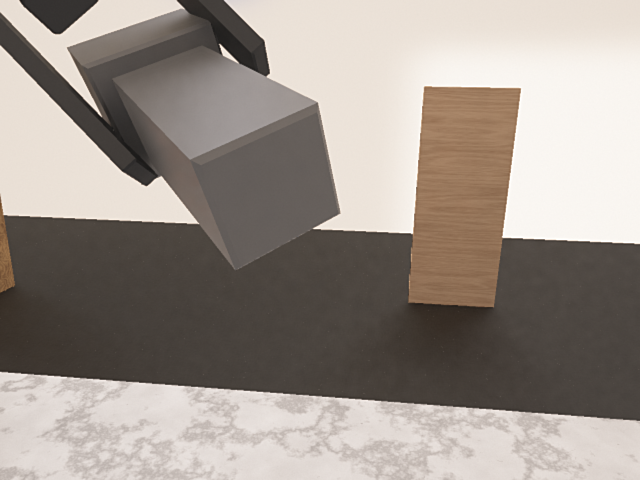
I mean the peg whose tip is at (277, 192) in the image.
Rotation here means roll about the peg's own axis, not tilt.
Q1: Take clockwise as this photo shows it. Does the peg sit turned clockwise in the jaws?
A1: Yes
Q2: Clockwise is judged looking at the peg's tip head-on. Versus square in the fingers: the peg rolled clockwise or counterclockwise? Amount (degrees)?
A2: Clockwise, 20°
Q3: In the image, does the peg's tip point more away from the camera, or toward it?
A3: Toward
